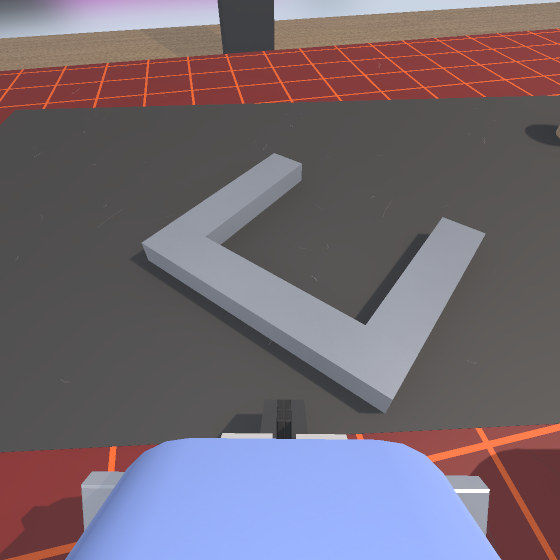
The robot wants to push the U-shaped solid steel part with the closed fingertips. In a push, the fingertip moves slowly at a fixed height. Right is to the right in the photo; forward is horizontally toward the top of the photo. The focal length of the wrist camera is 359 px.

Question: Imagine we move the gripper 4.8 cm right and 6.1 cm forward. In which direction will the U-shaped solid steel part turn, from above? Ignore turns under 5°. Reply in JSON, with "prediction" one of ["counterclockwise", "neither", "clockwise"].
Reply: {"prediction": "counterclockwise"}

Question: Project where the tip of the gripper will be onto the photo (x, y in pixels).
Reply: (380, 294)

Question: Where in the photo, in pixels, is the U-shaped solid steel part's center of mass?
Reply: (300, 261)

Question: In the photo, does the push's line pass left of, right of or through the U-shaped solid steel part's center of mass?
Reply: Right of it
